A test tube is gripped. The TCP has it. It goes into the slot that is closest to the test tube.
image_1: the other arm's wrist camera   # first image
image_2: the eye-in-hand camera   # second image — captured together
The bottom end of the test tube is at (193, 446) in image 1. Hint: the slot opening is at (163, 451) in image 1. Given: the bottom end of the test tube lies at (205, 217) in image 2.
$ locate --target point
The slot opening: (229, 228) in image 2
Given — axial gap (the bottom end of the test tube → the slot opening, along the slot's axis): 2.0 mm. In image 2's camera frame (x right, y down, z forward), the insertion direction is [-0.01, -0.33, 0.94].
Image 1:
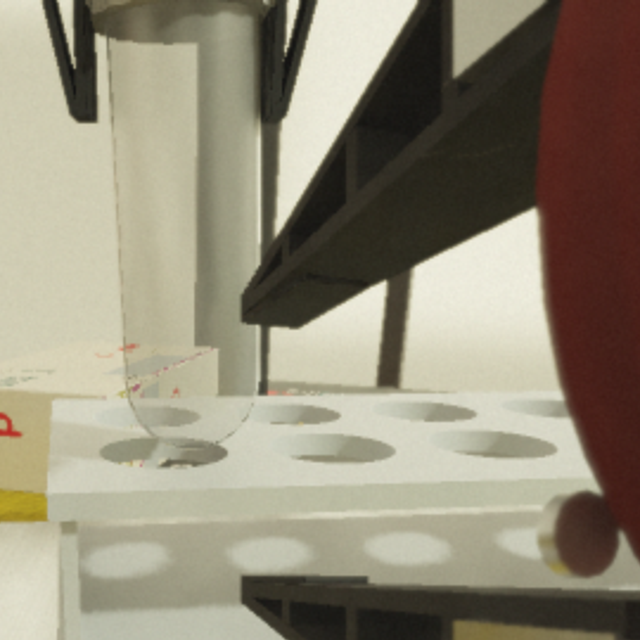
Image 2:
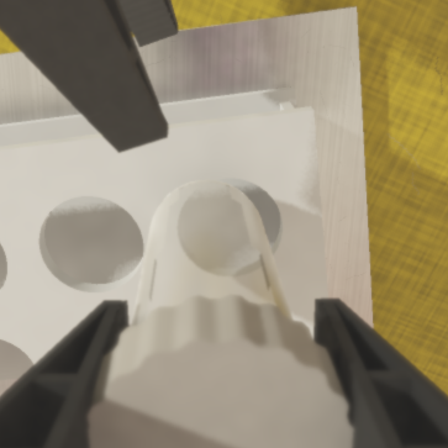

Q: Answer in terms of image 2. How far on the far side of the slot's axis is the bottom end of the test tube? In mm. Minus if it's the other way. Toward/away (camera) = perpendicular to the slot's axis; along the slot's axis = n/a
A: -3.8

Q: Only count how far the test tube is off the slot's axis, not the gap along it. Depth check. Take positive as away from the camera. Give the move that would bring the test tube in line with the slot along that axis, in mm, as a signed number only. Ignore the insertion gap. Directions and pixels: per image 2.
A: +3.8

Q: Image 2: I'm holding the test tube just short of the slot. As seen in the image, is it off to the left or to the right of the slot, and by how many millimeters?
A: To the left, 6.2 mm

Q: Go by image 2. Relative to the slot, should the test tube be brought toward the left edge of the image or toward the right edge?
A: It should be brought toward the right edge.

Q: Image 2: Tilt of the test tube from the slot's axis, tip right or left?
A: Left

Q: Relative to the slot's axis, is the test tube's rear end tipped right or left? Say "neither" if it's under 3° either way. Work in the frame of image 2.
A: neither

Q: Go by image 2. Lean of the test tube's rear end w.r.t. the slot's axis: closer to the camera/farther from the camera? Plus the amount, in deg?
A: 0°
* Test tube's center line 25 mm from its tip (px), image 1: (190, 319)
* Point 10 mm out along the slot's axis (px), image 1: (163, 403)
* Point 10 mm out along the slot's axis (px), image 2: (230, 243)
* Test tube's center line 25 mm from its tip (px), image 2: (208, 257)
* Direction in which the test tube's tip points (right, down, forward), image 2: [-0.05, -0.33, 0.94]
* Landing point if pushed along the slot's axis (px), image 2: (206, 215)
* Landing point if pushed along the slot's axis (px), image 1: (193, 456)
